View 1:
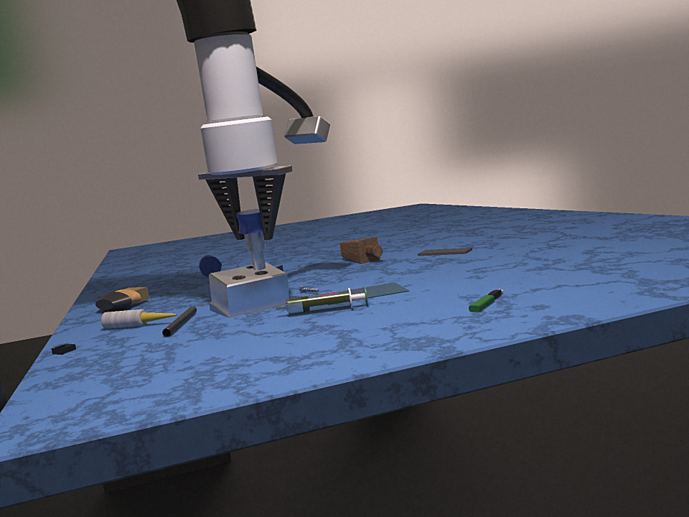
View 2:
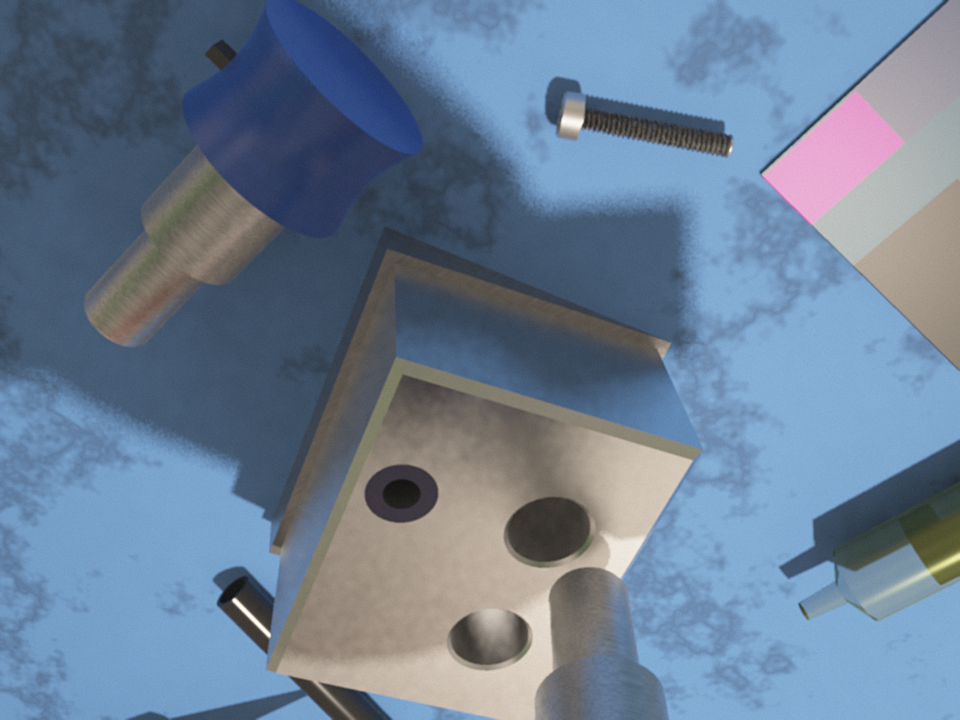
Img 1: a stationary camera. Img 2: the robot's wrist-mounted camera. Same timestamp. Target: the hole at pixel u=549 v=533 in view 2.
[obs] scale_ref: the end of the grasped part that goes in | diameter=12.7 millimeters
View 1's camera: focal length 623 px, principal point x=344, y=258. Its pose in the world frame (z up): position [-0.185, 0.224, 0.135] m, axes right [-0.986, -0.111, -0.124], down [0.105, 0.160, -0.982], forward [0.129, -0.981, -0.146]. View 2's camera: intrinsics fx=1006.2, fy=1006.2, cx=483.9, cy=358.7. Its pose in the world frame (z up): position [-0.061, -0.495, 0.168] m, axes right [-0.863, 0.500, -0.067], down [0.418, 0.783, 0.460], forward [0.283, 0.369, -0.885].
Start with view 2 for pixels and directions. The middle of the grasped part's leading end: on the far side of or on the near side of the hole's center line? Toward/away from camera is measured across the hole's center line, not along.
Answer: Far side
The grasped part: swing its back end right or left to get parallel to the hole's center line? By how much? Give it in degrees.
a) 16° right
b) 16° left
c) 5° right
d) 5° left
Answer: c
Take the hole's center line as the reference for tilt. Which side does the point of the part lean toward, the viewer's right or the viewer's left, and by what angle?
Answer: The viewer's right, 5°
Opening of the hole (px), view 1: x=261, y=272
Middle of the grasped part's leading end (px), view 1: x=259, y=268
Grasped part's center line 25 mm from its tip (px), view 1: x=256, y=245
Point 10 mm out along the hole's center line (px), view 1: x=260, y=263
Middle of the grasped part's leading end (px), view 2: x=588, y=595
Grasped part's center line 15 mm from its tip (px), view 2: x=596, y=668
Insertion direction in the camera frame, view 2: [-0.08, -0.51, 0.85]
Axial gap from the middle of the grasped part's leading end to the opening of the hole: 0.7 cm
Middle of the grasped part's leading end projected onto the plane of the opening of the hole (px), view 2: x=580, y=563
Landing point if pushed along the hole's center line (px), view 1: x=260, y=275
